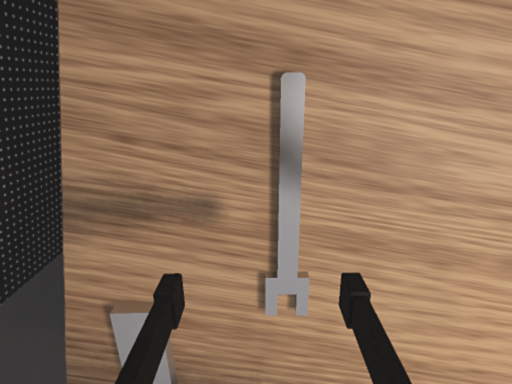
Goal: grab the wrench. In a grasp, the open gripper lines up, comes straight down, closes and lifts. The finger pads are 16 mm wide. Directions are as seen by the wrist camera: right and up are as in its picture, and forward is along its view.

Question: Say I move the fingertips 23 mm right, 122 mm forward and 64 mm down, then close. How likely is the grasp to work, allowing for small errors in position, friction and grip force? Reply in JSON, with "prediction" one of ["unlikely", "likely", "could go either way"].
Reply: {"prediction": "could go either way"}
